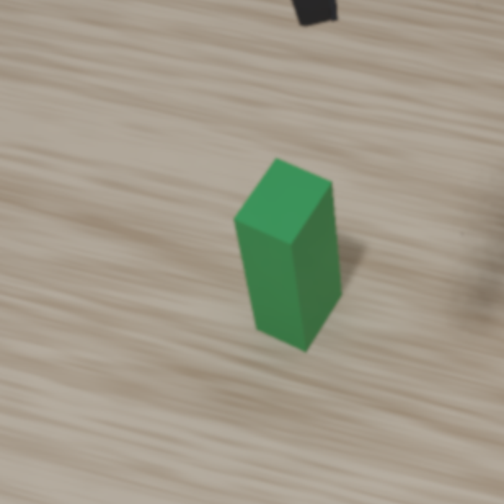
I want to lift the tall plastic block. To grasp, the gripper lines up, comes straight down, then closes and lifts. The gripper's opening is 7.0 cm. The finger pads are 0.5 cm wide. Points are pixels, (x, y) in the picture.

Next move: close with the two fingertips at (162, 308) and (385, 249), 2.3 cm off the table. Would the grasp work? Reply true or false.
true
